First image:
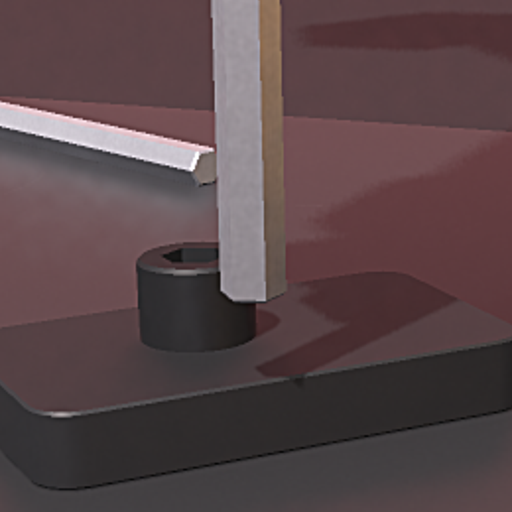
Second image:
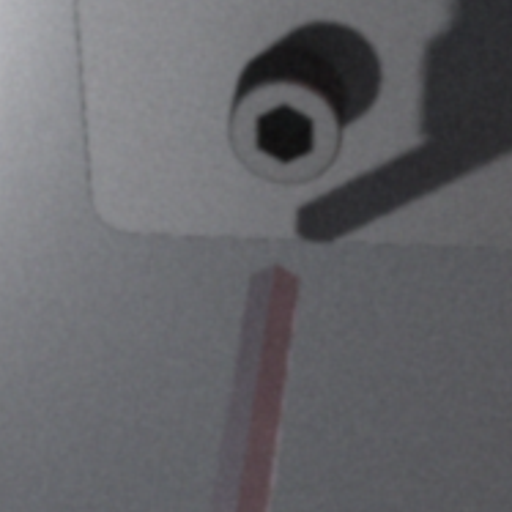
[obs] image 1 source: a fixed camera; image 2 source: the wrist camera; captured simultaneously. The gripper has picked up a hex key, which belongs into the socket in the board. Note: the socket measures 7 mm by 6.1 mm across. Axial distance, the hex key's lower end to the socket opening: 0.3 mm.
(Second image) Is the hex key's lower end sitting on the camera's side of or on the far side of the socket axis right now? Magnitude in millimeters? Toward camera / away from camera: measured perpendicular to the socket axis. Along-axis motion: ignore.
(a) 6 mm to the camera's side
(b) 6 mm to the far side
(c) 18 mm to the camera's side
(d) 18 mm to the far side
d

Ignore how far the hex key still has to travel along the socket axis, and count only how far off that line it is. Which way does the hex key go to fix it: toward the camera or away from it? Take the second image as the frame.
Toward the camera, 18 mm.

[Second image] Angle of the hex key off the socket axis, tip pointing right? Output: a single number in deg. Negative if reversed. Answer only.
0

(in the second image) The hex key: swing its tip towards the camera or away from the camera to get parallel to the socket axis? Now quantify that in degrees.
away, 4 deg

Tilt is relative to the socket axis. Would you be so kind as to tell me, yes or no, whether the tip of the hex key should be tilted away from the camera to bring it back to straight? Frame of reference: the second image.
Yes
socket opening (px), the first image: x=194, y=255
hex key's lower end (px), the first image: x=253, y=294
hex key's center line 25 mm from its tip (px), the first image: x=246, y=32
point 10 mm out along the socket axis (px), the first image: x=190, y=158
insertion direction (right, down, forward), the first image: [0.04, 0.97, 0.22]
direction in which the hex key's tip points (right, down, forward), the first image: [0.03, 0.96, 0.29]
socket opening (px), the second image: x=284, y=134
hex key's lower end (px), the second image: x=275, y=285
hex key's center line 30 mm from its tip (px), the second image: x=248, y=458
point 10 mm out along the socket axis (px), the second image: x=277, y=178
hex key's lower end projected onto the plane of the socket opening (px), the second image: x=275, y=283
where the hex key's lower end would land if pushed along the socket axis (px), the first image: x=253, y=298

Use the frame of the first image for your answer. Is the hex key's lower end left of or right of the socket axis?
right

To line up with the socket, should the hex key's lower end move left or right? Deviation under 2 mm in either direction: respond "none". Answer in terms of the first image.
left

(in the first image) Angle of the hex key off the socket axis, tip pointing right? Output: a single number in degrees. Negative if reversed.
-1
